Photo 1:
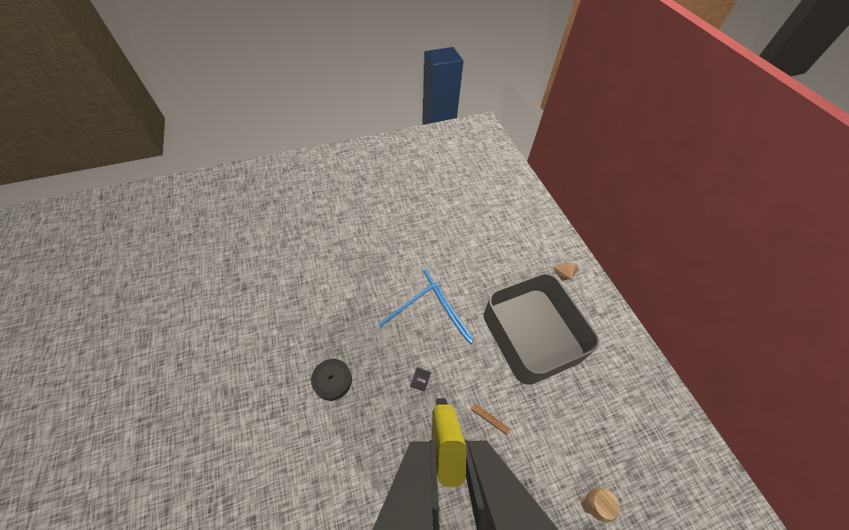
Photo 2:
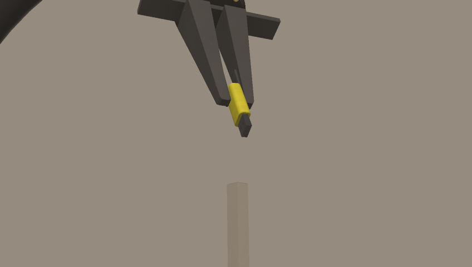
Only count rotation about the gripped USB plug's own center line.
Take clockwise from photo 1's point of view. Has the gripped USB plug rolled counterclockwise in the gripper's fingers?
No
